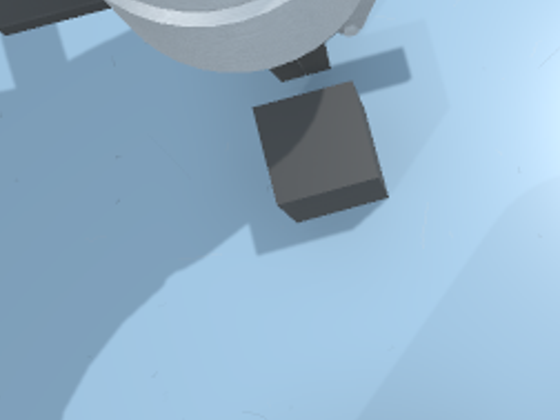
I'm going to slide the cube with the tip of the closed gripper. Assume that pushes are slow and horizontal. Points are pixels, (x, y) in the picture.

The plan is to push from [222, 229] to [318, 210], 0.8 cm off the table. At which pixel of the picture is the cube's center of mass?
[323, 154]

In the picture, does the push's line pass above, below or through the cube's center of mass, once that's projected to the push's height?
Below it

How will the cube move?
It slides, and turns counterclockwise by about 35° (seen from above).
